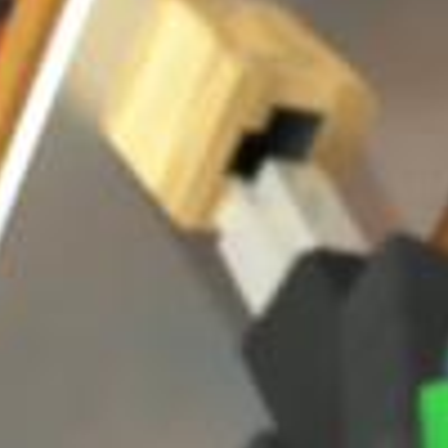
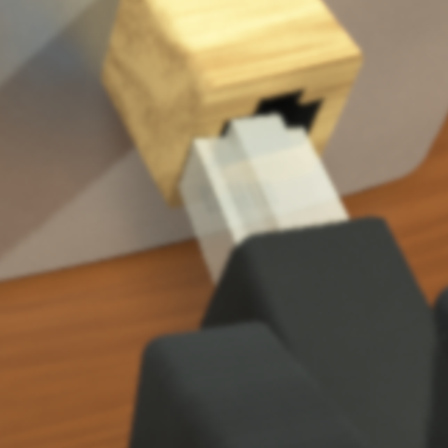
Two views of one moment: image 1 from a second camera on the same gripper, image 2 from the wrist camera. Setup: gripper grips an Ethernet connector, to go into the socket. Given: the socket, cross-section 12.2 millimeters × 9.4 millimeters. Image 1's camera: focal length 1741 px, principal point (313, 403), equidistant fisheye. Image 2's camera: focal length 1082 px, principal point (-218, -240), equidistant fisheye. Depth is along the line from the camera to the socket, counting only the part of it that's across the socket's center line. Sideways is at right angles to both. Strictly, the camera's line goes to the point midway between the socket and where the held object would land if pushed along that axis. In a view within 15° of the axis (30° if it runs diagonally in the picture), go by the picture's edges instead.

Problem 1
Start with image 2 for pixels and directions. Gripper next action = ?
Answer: Tilt the Ethernet connector's back end 5° right and 8° farther from the camera, pivoting on its tip. Move the Ethernet connector 3.4 mm right and 2.8 mm farther from the camera. Then slide it straight in.
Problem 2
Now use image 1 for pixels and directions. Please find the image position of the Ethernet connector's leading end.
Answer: (269, 204)
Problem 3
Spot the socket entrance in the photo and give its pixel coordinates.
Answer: (277, 158)
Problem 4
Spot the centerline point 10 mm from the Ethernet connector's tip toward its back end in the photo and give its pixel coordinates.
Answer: (304, 270)
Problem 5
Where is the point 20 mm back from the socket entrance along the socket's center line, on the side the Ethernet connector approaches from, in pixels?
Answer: (375, 267)
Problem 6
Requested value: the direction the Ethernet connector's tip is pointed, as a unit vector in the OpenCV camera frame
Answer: [-0.37, -0.73, 0.58]
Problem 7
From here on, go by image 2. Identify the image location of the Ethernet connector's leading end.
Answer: (240, 156)
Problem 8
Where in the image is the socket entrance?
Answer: (266, 134)
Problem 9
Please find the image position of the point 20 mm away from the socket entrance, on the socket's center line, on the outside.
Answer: (361, 285)
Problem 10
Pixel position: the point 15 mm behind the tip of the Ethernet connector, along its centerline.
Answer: (290, 272)
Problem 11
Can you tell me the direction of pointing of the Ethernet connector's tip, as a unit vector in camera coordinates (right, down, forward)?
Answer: [0.00, -0.42, 0.91]
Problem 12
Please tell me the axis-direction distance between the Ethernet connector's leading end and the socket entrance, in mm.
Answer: 2.2
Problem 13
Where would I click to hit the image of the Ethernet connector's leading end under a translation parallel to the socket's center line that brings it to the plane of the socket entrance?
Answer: (230, 140)
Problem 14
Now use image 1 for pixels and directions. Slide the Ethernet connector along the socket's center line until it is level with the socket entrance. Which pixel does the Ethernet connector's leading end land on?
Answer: (259, 193)
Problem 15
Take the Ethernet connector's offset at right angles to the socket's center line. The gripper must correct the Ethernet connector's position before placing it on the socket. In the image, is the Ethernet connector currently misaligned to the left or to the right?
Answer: To the left
